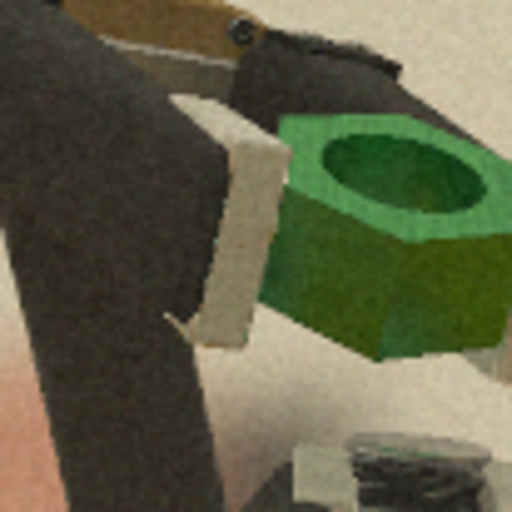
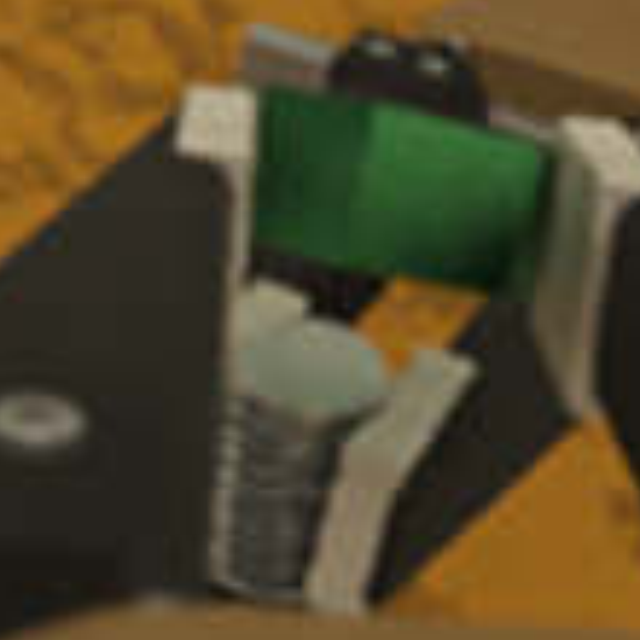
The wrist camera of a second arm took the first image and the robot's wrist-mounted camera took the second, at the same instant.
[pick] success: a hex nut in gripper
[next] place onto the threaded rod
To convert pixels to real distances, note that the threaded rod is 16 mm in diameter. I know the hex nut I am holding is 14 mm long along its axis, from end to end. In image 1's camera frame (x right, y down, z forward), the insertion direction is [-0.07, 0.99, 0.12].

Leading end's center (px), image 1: [375, 287]
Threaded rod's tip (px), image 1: [419, 442]
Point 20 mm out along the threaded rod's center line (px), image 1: [436, 247]
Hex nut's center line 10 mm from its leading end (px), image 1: [396, 203]
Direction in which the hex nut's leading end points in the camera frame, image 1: [-0.13, 0.80, 0.59]
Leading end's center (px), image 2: [385, 267]
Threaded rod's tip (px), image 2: [313, 362]
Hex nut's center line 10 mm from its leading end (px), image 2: [411, 159]
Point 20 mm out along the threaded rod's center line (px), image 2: [350, 188]
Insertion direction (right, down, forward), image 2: [-0.11, 0.87, 0.48]
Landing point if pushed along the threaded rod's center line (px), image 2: [354, 400]
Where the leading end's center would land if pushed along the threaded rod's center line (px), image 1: [363, 434]
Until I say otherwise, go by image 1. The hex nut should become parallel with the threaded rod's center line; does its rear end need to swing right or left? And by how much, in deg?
9 deg left
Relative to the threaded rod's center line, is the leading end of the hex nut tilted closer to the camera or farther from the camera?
Farther
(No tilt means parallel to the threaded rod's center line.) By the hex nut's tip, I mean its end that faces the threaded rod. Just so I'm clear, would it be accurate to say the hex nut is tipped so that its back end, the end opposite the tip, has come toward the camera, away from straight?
Yes
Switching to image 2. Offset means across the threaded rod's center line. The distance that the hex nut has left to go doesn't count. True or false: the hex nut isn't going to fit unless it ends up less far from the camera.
False
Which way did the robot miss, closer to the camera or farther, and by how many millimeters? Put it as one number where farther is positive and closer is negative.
-5 mm
